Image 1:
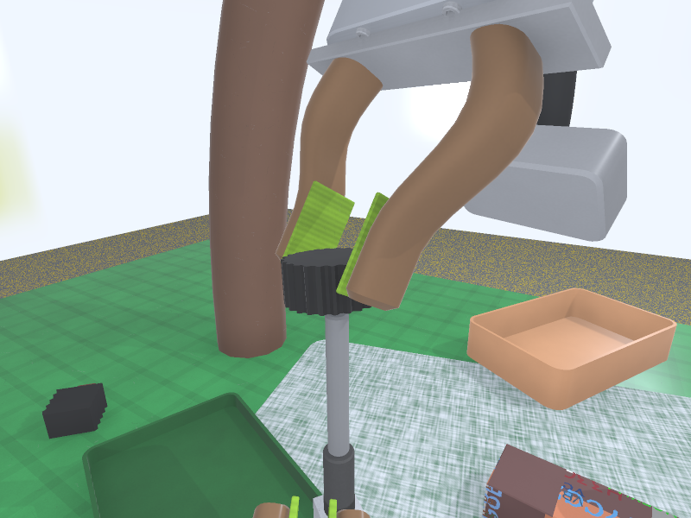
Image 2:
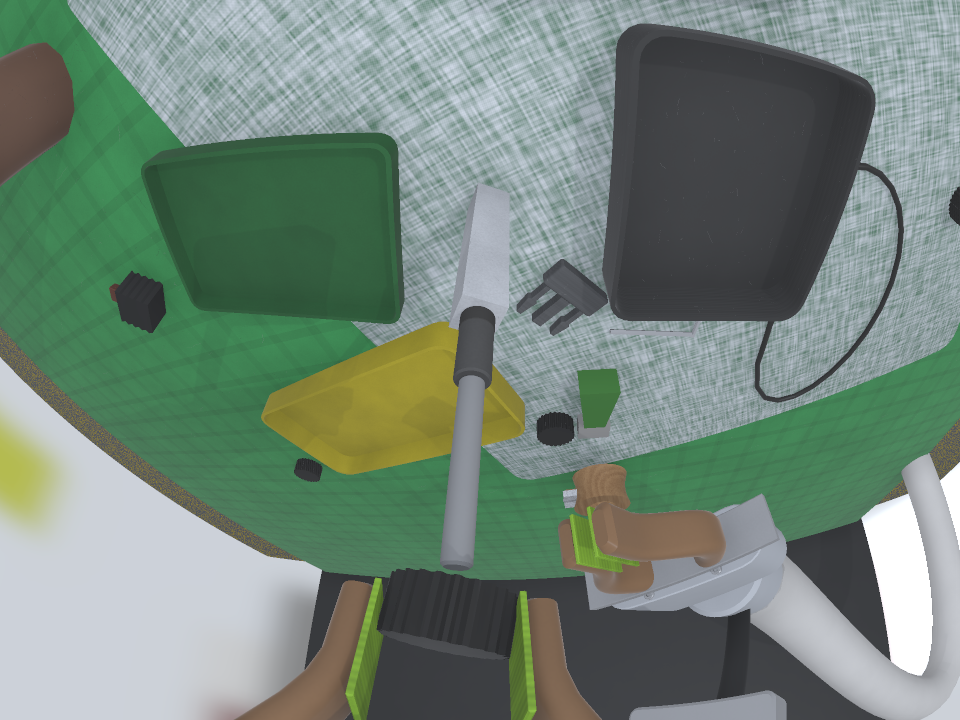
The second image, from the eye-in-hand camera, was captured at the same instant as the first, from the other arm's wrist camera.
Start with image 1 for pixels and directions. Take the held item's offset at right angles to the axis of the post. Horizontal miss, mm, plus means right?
-1.3 mm
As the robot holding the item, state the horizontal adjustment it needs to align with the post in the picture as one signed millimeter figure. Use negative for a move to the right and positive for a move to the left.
-1.3 mm
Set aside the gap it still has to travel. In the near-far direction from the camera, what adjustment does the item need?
Move it farther from the camera.
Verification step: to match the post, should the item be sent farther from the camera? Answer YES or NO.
YES
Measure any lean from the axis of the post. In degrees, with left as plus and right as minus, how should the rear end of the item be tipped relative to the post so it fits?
-2°
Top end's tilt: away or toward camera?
away
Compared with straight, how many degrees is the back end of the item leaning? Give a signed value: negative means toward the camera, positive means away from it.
+7°
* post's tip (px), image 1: [336, 312]
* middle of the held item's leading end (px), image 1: [332, 299]
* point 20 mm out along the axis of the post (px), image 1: [335, 249]
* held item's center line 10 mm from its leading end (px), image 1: [330, 267]
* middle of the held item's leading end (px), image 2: [454, 589]
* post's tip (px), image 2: [456, 567]
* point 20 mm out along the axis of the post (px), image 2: [448, 657]
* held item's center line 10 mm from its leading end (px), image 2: [444, 632]
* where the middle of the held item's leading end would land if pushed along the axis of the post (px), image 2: [456, 569]
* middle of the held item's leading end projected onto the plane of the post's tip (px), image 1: [332, 314]
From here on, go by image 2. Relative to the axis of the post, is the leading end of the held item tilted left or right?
right
